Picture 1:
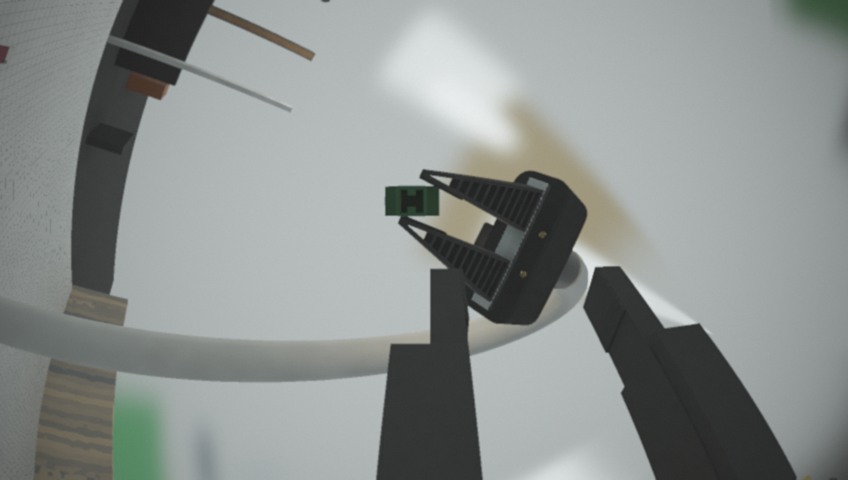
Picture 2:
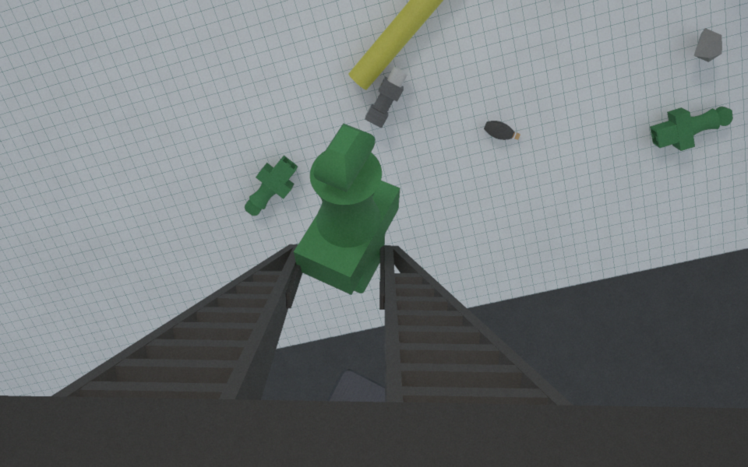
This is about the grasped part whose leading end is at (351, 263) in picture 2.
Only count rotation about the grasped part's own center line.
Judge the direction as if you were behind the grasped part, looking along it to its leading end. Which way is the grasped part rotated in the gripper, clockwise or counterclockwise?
clockwise
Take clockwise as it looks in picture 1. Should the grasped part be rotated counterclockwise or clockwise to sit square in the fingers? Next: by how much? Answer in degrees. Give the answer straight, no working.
25° clockwise
